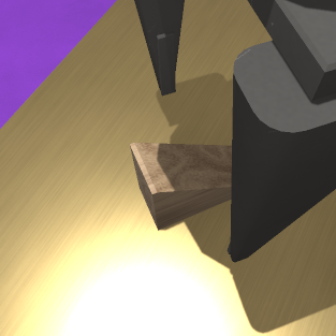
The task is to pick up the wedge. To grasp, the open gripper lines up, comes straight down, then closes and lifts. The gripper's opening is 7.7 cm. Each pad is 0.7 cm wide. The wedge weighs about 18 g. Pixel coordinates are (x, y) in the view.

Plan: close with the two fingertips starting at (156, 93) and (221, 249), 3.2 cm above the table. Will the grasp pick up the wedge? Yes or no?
No
